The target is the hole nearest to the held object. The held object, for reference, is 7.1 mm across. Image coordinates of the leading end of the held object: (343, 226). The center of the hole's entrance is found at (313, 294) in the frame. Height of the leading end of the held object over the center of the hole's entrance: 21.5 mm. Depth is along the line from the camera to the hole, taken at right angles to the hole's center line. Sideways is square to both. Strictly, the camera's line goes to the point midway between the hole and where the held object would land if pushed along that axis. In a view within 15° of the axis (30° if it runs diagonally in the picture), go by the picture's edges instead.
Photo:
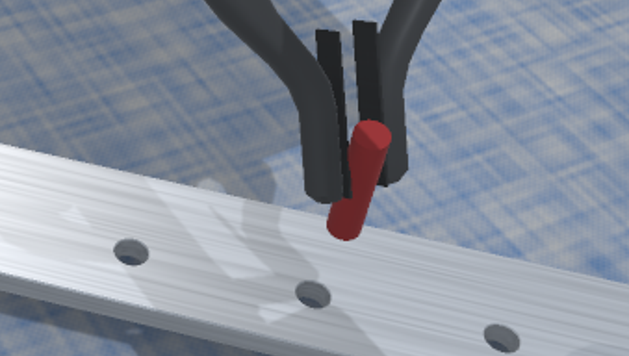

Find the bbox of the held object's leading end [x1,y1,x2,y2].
[326, 211, 361, 240]

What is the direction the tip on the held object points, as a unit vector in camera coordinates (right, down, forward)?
[0.02, 0.66, 0.75]

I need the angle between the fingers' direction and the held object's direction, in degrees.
39

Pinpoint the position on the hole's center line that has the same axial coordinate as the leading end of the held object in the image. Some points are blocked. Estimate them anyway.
(337, 226)

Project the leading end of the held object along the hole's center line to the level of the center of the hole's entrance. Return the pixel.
(319, 293)

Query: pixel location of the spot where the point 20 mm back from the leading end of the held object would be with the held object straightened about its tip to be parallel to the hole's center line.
(368, 157)

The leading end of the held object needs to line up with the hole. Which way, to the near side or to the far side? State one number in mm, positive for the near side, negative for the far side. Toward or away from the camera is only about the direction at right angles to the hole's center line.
0.7

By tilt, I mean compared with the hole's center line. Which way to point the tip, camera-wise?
Toward the camera.

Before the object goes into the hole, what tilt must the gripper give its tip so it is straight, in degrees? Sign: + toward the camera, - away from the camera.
+9°
